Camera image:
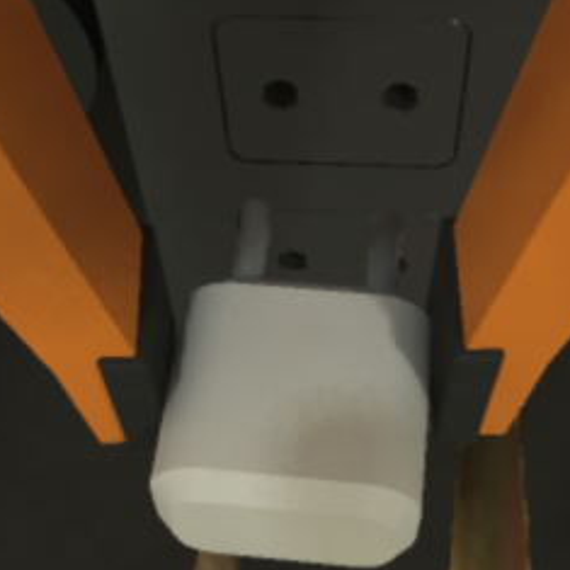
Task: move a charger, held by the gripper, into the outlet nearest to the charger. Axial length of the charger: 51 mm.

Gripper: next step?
Shift the charger 1.1 mm right and 1.2 mm away from the camera. Then push it straight in.

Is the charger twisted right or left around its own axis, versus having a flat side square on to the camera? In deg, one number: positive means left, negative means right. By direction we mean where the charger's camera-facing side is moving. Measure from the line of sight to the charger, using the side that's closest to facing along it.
4.0
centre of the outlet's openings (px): (340, 97)
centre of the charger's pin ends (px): (322, 211)
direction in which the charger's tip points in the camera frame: [0.12, -0.89, 0.45]
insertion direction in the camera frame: [0.09, -0.88, 0.47]
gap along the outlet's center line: 24.2 mm
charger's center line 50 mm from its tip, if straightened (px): (293, 523)
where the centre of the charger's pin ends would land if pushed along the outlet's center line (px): (334, 91)
